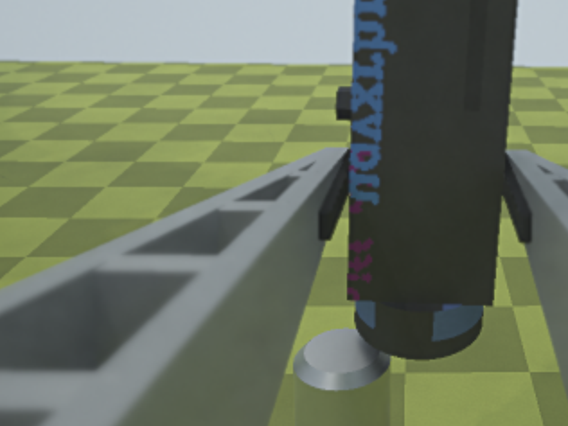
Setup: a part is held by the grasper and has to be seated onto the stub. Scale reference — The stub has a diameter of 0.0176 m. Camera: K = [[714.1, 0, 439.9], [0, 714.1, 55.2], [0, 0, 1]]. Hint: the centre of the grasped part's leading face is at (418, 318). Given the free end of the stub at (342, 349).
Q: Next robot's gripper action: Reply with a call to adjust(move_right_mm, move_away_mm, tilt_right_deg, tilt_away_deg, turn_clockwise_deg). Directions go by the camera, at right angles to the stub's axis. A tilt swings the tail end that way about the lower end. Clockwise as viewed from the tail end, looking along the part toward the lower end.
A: adjust(-14.1, -6.3, -2, 4, 0)
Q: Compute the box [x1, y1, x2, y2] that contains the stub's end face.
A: [304, 328, 380, 372]
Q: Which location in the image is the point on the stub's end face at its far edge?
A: (344, 328)
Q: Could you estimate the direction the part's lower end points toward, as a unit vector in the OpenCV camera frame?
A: [-0.05, 0.97, 0.25]
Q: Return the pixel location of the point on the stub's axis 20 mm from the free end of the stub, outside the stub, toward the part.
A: (341, 247)
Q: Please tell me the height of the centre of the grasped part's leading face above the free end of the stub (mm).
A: 2.0
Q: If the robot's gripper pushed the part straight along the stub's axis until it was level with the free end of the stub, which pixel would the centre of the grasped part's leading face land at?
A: (418, 328)
